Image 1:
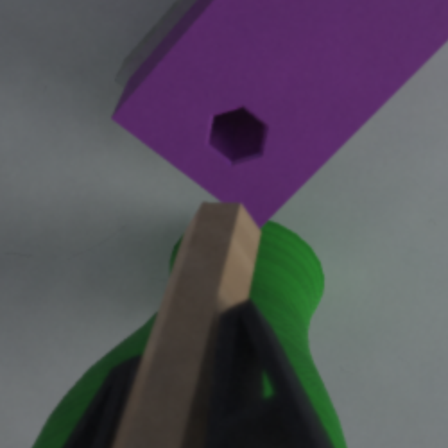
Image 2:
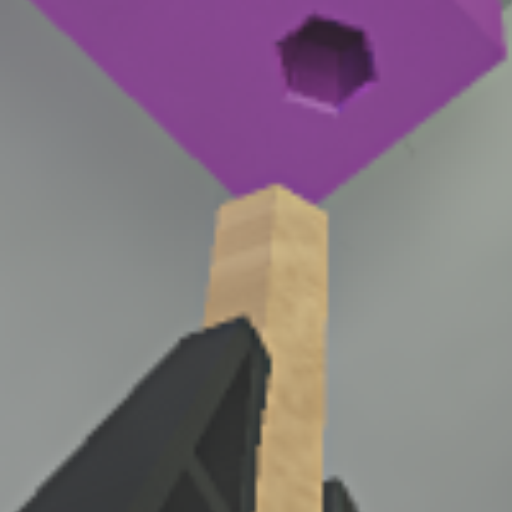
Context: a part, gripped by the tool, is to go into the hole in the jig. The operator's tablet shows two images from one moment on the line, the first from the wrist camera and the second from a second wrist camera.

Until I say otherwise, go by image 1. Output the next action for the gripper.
Swing the part's tail end 4° right and 4° toward the camera, pivoting on its tip. Twist it 18° counterclockwise, as seen from its tail end. Shift the part 2.5 mm away from the camera. Then slide it straight in.
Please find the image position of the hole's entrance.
[236, 136]
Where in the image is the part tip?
[223, 228]
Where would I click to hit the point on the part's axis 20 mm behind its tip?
[203, 305]
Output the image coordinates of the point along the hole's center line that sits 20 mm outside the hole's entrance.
[231, 180]
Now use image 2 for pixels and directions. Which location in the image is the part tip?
[272, 231]
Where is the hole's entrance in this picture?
[325, 64]
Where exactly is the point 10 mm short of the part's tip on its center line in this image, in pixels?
[267, 294]
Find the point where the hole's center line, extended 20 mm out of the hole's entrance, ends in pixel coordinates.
[314, 135]
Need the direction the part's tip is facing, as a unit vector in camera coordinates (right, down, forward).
[-0.06, -0.53, 0.85]
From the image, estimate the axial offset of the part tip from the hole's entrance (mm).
42.0 mm
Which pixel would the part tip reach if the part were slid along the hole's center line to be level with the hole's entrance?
[304, 61]
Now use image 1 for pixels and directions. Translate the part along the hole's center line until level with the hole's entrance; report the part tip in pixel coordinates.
[236, 124]
